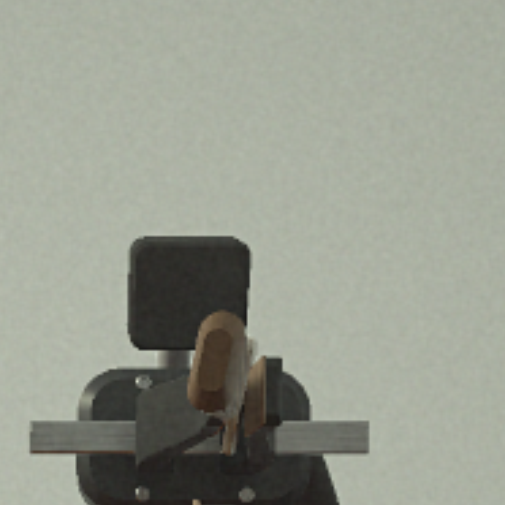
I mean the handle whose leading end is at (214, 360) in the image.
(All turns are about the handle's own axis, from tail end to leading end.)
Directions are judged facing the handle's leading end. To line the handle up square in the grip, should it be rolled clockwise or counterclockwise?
Counterclockwise
